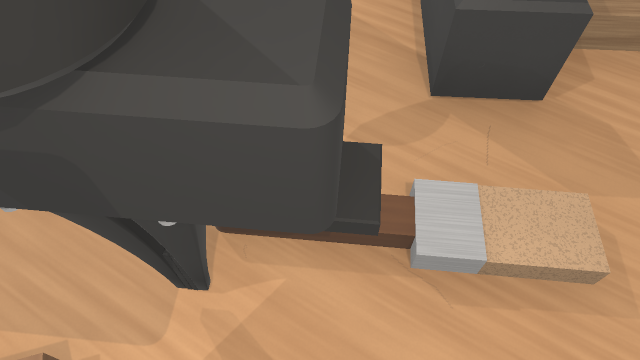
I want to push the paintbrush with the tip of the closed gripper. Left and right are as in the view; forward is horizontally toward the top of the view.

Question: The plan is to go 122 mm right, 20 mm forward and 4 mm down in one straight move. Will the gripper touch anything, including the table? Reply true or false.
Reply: true
